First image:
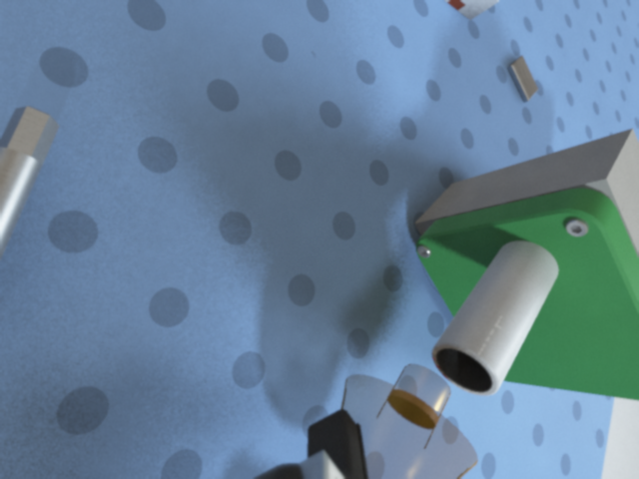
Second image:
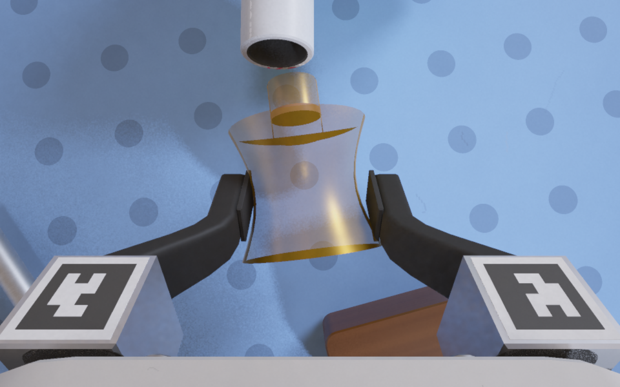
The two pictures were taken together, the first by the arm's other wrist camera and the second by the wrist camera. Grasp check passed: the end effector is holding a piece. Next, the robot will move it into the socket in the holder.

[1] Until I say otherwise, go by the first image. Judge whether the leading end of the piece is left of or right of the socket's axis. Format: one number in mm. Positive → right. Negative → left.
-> -5.9
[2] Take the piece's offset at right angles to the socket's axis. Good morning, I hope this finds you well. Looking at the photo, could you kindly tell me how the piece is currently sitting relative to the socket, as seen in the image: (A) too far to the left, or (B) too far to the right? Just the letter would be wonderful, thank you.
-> A
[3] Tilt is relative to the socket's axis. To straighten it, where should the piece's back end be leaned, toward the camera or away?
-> It should be leaned toward the camera.
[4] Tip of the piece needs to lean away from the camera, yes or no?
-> Yes
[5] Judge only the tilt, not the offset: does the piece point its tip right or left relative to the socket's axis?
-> left
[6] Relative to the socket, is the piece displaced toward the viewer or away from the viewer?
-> Away from the viewer
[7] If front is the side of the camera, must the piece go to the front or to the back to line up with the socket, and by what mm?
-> To the front, 10.2 mm.
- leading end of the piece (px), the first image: [427, 379]
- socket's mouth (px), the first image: [463, 370]
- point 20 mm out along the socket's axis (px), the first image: [422, 437]
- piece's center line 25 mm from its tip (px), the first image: [382, 467]
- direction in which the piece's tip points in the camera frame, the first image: [0.55, -0.65, 0.52]
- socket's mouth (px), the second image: [277, 54]
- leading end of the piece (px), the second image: [291, 82]
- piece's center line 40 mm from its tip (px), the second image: [310, 231]
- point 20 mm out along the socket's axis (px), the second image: [276, 137]
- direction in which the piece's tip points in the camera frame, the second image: [-0.12, -0.99, 0.09]
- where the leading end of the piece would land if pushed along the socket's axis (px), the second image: [291, 74]
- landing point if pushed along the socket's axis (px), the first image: [431, 373]
